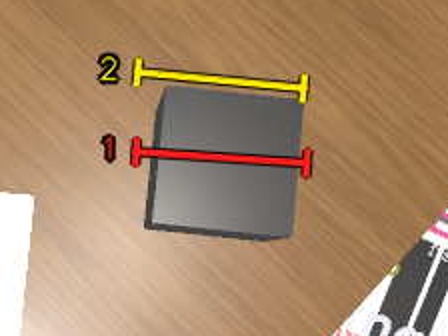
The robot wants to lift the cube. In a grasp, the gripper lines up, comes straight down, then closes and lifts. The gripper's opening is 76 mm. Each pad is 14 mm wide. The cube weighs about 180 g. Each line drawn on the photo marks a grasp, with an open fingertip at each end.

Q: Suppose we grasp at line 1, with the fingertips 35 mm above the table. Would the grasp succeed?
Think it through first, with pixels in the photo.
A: Open fingertips: (136, 151) and (306, 163)
Way in: clear.
The fingers overlap it by 23 mm from their tips.
Width at the pads: 58 mm
Once gripped, the pads press on it head-on.
Weight: about 180 g
Center of mass: (217, 169), 5 mm horizontally from the middle of where it's gripped
The pads can hold that.
Answer: Yes
